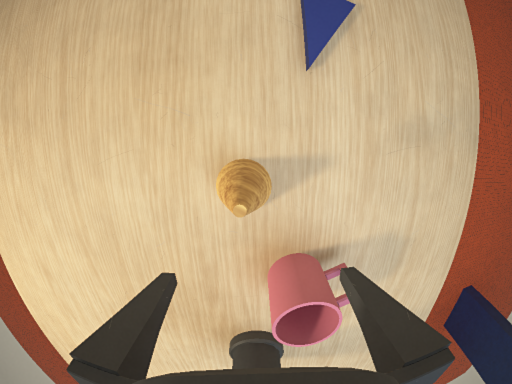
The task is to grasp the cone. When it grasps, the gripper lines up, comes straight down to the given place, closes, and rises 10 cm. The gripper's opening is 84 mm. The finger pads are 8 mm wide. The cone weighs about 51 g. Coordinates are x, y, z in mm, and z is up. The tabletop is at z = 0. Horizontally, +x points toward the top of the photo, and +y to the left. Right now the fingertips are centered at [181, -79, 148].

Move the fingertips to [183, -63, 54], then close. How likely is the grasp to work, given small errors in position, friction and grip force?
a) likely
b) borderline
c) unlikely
b

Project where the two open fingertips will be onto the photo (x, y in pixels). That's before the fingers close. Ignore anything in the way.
[190, 209] and [286, 207]

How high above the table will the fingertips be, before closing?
54 mm

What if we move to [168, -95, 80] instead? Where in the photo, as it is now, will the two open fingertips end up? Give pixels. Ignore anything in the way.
[223, 239] and [328, 235]

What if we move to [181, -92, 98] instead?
[215, 235] and [334, 230]

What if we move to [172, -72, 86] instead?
[192, 238] and [302, 236]

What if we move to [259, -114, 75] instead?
[246, 119] and [358, 121]
